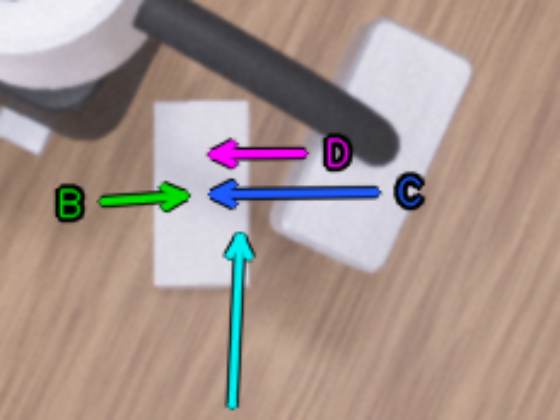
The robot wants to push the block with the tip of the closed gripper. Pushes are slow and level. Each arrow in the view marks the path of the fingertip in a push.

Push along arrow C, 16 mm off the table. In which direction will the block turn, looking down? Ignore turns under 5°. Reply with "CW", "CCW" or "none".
none
